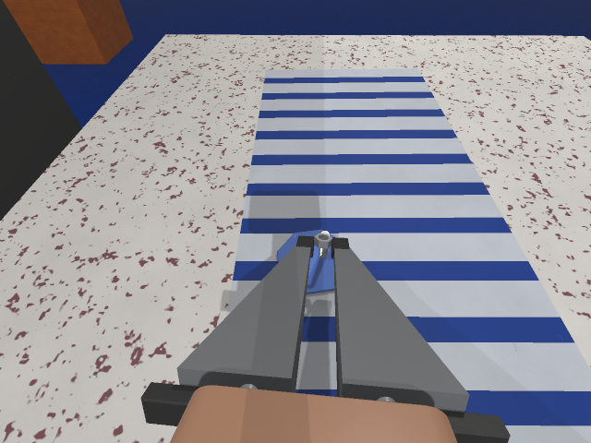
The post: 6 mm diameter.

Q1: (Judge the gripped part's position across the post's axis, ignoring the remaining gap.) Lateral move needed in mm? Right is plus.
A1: 1.0 mm
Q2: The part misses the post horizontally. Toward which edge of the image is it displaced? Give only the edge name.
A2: left
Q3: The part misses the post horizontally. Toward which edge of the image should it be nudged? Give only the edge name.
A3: right
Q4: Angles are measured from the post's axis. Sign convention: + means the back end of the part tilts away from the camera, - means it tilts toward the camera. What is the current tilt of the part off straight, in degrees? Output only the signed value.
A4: +23.6
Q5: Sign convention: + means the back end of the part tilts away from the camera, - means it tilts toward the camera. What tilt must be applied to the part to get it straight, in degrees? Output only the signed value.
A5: -23.6
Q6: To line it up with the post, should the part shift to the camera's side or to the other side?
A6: the other side
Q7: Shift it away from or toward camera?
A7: Away
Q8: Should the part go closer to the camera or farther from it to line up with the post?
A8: Farther
